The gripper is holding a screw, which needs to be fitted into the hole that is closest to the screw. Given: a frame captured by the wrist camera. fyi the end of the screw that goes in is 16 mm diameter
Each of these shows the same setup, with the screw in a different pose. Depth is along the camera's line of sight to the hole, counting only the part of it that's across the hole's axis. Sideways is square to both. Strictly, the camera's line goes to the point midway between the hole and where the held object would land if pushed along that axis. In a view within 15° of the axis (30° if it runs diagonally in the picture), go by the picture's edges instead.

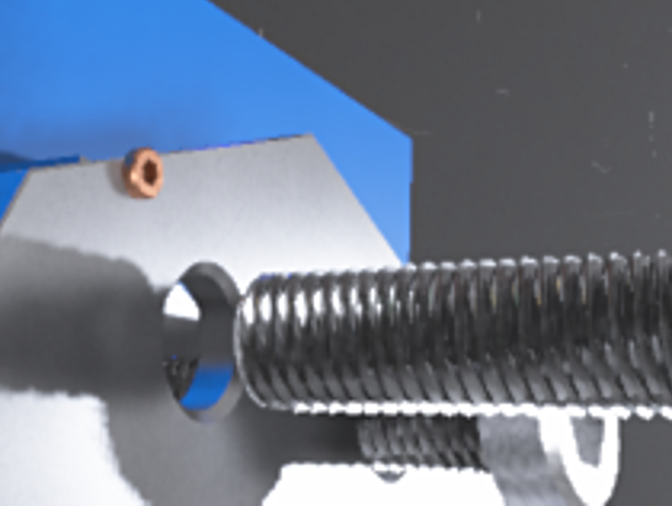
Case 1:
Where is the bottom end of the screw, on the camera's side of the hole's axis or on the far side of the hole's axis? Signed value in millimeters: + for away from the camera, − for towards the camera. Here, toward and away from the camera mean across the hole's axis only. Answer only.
0.0

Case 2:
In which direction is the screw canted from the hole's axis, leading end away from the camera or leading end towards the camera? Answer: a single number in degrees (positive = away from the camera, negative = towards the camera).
0

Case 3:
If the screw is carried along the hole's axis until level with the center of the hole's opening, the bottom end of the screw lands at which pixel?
(208, 340)

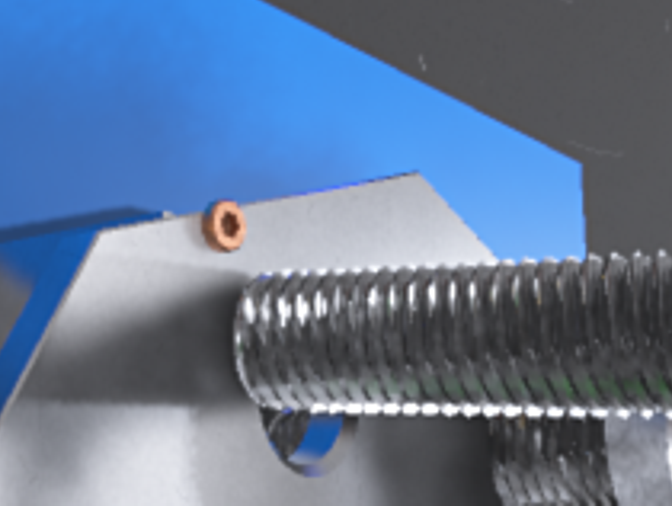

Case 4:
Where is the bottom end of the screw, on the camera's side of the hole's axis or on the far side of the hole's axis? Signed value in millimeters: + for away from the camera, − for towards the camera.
-8.6

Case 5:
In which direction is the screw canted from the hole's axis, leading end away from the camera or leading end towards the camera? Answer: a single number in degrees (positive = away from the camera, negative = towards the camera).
-11

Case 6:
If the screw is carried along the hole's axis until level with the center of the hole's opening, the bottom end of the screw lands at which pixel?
(258, 340)

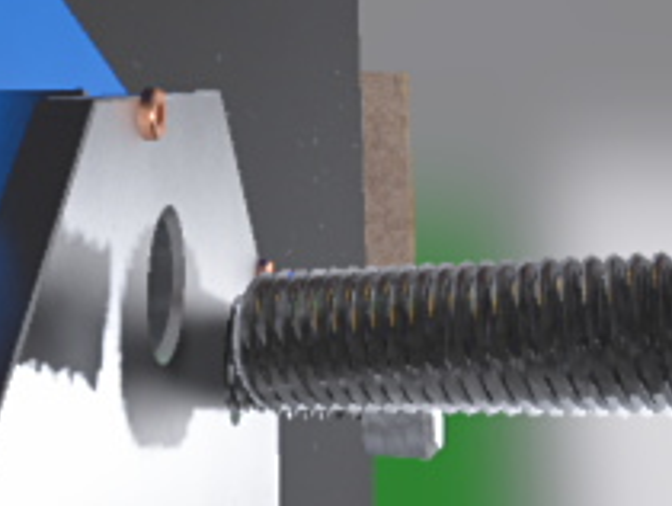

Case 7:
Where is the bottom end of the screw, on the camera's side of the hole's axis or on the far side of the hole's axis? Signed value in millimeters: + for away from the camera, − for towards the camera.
-1.3

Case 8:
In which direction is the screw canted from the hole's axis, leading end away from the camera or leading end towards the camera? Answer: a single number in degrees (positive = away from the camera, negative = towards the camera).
24

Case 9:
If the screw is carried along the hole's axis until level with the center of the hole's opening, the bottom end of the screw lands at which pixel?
(162, 334)

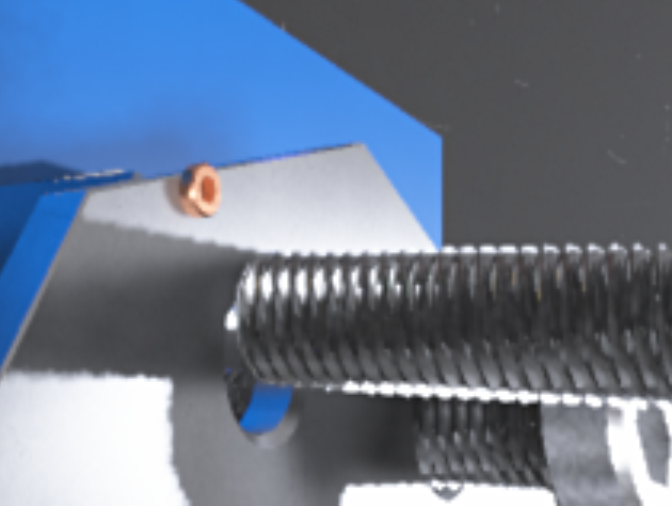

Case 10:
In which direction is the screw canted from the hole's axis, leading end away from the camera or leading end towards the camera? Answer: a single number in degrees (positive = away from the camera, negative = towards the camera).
0

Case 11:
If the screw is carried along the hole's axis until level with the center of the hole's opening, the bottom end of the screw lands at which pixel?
(264, 316)

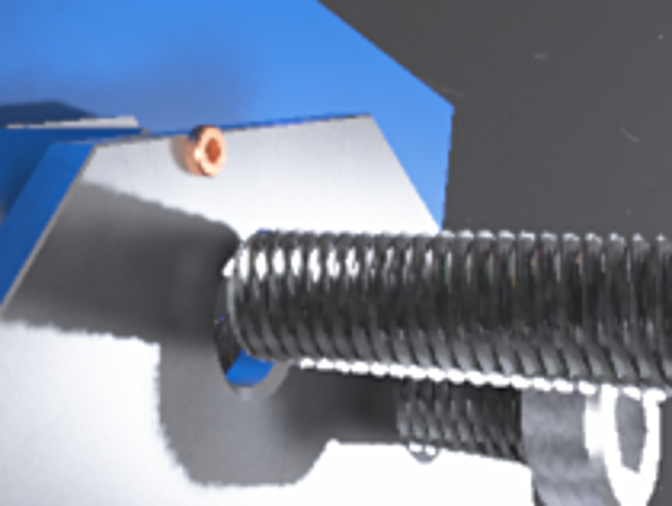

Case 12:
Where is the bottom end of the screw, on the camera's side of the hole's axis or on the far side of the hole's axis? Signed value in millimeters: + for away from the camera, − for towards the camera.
-4.0

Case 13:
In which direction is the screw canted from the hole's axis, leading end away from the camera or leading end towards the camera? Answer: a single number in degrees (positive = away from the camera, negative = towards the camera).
-1

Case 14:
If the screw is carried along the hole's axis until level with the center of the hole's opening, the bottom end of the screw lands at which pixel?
(242, 291)

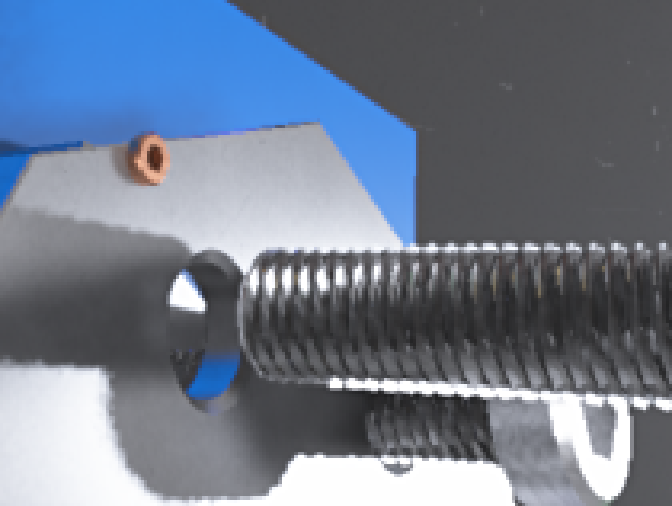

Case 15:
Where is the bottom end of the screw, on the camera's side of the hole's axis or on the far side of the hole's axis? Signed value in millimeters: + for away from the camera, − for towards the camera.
3.8

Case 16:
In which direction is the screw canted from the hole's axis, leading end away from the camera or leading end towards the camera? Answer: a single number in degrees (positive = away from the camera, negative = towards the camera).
1

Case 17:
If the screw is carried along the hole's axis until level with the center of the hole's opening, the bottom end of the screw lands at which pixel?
(231, 313)

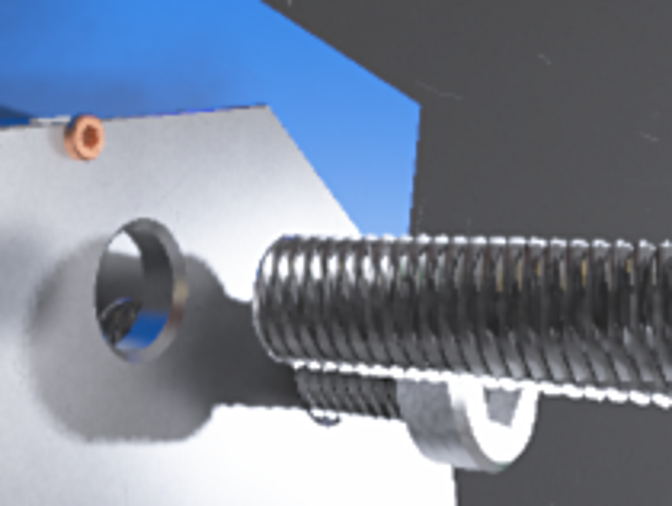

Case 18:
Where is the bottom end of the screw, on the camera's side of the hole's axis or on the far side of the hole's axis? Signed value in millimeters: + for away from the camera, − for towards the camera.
0.0

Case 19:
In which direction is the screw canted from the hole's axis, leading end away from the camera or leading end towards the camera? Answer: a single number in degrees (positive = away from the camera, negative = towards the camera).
0

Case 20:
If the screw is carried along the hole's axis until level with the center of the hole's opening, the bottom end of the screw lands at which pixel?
(142, 289)

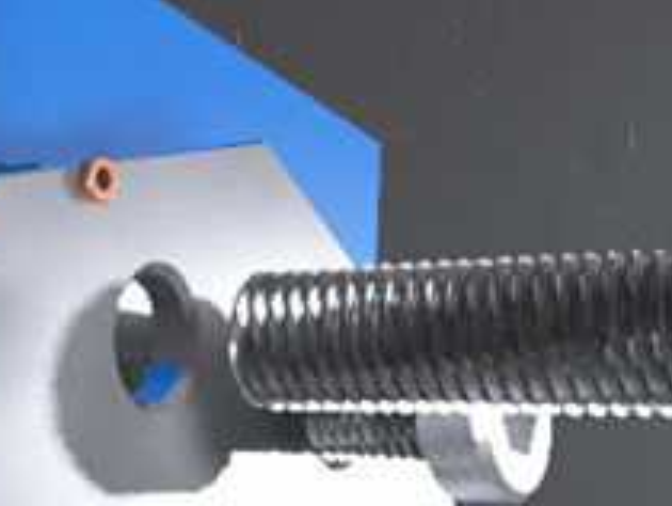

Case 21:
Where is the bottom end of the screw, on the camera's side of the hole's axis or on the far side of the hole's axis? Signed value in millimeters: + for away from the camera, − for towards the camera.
-6.9

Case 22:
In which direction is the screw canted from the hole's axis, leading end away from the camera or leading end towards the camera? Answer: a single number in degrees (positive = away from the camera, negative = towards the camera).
-1

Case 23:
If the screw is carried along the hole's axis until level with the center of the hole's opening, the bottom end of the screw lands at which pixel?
(126, 340)
